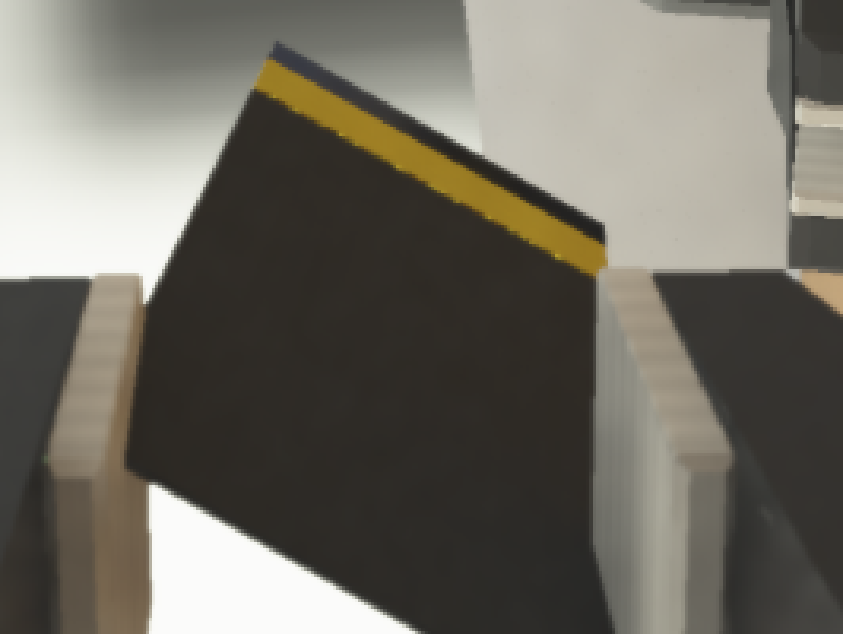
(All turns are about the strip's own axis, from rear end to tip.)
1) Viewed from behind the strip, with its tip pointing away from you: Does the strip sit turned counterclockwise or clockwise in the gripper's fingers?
clockwise
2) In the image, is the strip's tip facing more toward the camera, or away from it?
away
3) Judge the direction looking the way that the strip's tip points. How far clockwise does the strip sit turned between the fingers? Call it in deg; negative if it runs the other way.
29.1
